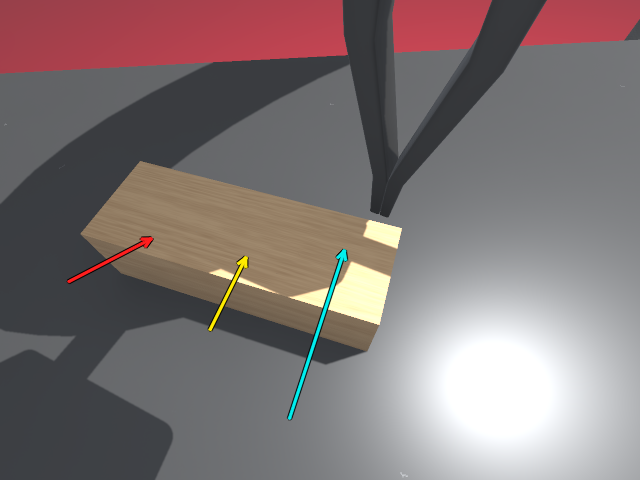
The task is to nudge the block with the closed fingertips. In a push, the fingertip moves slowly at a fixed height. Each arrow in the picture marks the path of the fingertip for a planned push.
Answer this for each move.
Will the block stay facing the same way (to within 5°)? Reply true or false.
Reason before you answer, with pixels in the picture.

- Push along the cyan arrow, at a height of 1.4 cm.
Center of mass: (249, 252)
Path: (289, 418) to (344, 251)
Looking along the push, its line passes 4.0 cm right of the center of mass.
Pushing on the right turns it counterclockwise.
Answer: false
